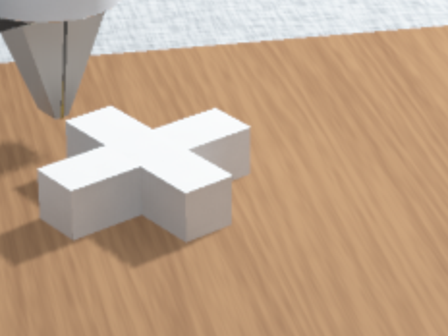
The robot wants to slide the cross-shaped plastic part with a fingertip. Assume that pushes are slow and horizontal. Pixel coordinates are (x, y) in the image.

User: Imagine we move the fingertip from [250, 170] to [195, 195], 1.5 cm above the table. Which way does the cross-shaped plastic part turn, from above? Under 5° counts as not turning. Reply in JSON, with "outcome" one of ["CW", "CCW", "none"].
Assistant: {"outcome": "CW"}
